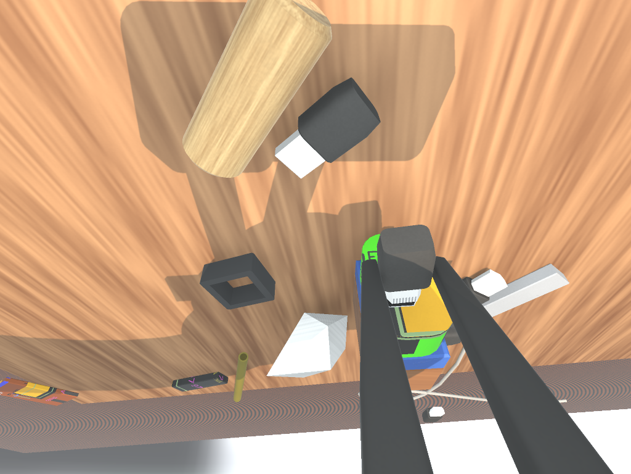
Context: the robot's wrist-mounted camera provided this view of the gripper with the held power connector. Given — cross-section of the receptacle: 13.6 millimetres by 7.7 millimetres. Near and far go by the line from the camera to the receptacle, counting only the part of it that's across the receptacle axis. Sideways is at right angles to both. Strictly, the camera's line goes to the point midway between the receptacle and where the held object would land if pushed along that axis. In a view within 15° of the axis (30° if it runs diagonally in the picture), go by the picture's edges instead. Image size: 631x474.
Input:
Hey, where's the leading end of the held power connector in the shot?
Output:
x=402, y=294

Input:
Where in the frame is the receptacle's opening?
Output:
x=399, y=297

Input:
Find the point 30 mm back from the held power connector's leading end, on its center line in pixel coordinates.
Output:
x=405, y=246

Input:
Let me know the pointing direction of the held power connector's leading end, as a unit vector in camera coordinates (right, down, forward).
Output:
[0.17, 0.64, 0.75]

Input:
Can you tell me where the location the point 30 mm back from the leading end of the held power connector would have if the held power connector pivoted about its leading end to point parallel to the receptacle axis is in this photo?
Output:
x=416, y=243

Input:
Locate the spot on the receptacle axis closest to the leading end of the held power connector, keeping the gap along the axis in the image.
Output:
x=401, y=289

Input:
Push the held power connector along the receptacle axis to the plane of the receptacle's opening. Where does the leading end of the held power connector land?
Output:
x=400, y=302

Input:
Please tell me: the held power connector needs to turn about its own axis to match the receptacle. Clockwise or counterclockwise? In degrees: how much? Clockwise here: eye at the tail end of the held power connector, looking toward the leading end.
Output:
Counterclockwise, 1.4°

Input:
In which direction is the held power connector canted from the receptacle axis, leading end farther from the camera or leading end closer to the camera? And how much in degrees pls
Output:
Farther, 4.3°

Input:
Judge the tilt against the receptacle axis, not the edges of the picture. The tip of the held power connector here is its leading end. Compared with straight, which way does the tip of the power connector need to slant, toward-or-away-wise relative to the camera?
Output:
Toward the camera

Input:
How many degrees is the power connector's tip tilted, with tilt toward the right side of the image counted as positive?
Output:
5.5°

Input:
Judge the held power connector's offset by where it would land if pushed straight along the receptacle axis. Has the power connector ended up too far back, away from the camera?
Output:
No

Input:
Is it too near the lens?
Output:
Yes

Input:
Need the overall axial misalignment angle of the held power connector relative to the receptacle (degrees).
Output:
7.0°
